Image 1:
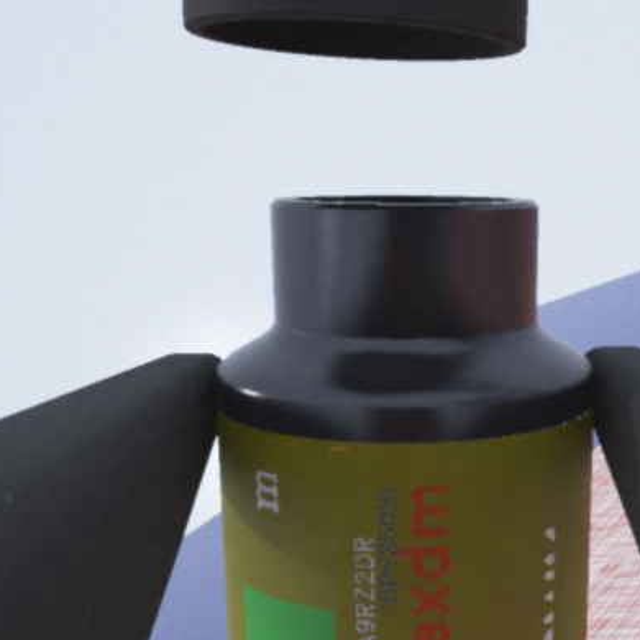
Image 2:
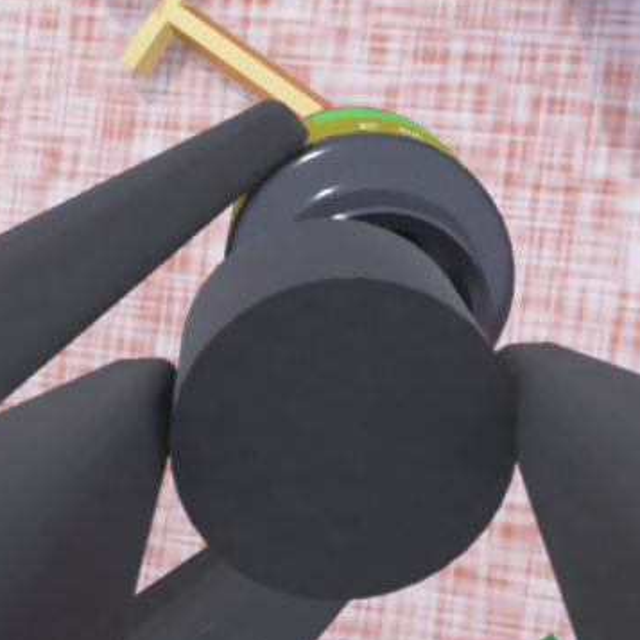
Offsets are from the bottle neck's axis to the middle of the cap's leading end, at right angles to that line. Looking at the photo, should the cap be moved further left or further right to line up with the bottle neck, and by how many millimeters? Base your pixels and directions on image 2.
Further right, 7 mm
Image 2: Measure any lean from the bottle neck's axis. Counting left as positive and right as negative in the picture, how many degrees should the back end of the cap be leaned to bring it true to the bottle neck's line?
2°
